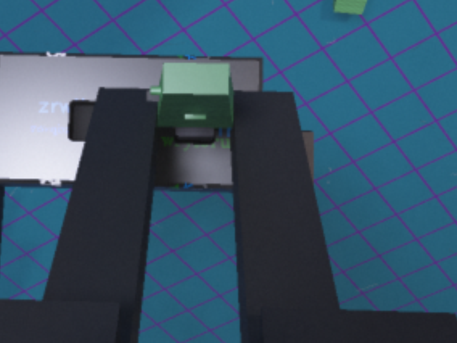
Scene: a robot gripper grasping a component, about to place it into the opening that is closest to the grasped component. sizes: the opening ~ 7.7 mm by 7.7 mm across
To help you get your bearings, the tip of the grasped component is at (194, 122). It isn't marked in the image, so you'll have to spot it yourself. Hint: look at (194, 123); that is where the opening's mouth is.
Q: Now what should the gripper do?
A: It's lined up and straight, so guide it straight in.
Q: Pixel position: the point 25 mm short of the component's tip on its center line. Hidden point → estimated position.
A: (195, 103)
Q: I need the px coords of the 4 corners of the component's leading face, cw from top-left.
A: (177, 103), (213, 104), (212, 141), (176, 140)
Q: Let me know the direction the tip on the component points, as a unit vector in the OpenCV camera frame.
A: [0.03, 0.11, 0.99]
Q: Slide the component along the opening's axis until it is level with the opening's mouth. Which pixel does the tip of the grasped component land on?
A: (194, 123)
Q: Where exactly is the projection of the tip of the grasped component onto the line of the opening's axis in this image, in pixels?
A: (194, 122)
